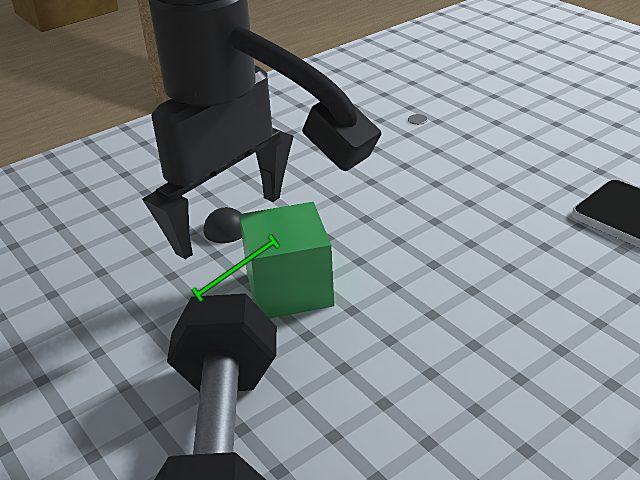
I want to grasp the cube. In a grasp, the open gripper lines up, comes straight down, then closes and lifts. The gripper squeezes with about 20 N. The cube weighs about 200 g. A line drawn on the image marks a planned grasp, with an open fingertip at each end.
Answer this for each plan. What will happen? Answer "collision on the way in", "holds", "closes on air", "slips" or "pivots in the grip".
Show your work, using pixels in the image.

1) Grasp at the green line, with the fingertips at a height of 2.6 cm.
Open fingertips: [197, 294] and [273, 241]
Way in: a finger hits the cube at [275, 208].
Answer: collision on the way in
